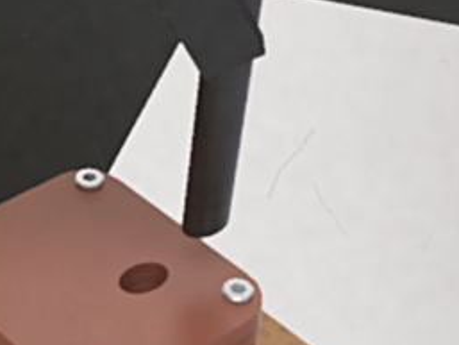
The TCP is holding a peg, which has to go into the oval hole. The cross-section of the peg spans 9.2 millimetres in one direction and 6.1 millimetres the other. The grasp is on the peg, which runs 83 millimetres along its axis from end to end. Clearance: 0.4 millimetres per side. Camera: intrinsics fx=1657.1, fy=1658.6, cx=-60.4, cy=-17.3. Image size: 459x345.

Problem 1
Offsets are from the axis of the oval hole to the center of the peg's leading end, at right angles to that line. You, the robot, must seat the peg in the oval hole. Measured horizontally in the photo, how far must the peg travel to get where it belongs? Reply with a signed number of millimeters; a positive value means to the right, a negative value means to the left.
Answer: -10 mm

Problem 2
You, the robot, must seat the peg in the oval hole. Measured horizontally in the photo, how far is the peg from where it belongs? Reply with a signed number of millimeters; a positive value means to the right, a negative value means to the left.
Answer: +10 mm

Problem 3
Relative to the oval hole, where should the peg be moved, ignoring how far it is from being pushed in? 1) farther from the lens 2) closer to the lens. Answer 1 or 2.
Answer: 2

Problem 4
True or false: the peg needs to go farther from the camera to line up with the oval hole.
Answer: False

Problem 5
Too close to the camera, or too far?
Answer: Too far.

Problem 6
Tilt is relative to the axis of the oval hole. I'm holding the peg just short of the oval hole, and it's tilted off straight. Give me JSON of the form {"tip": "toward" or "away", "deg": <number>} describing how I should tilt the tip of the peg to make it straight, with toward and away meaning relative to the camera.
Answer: {"tip": "toward", "deg": 14}

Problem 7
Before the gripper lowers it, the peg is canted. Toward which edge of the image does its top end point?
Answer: Right

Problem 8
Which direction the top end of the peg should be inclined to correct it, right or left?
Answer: It should be inclined to the left.

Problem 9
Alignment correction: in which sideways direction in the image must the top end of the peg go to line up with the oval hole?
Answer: Left

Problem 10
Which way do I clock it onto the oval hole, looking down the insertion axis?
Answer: Counterclockwise
